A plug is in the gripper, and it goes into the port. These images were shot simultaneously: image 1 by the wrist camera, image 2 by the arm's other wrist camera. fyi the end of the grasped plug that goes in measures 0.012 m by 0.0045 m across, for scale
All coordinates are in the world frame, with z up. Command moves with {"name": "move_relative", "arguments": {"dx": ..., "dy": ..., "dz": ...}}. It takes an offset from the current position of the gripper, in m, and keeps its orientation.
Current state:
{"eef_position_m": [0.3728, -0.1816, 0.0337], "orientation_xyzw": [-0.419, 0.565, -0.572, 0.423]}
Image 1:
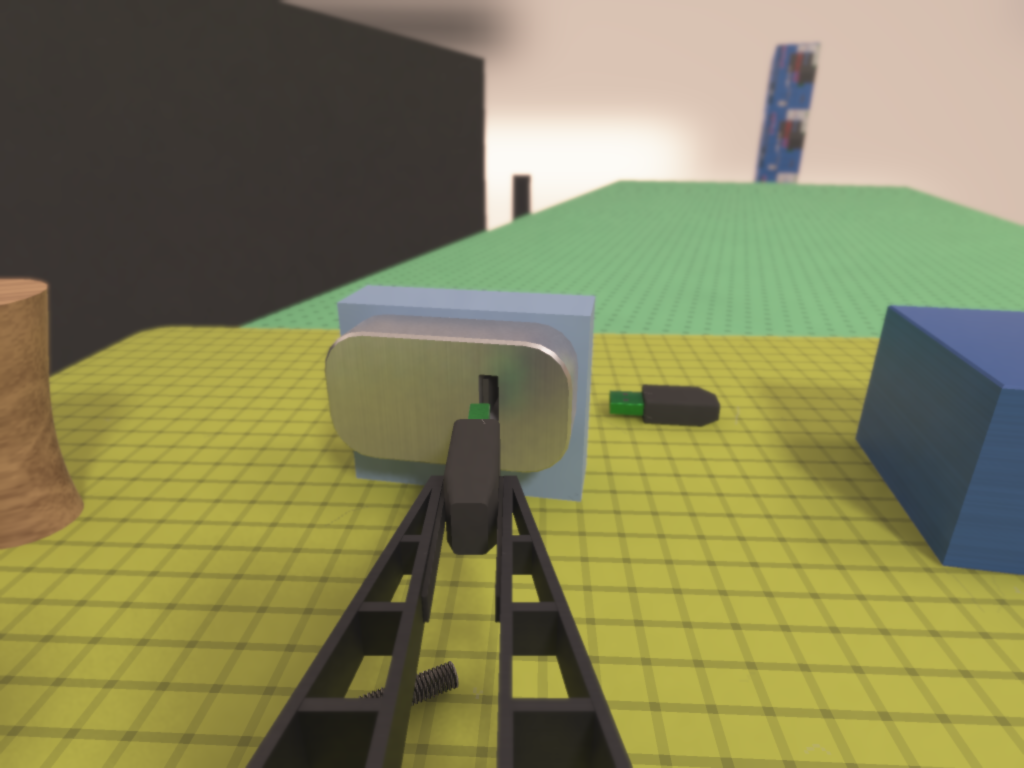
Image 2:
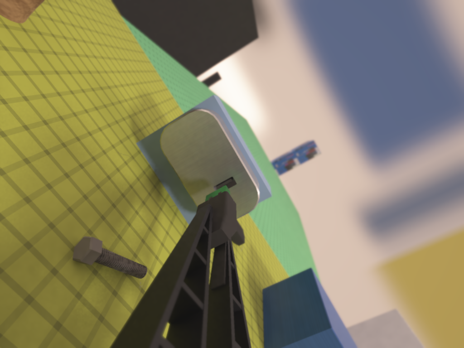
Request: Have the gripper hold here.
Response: {"name": "move_relative", "arguments": {"dx": 0.0000, "dy": 0.0000, "dz": 0.0000}}

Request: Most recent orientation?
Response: [-0.419, 0.565, -0.572, 0.423]
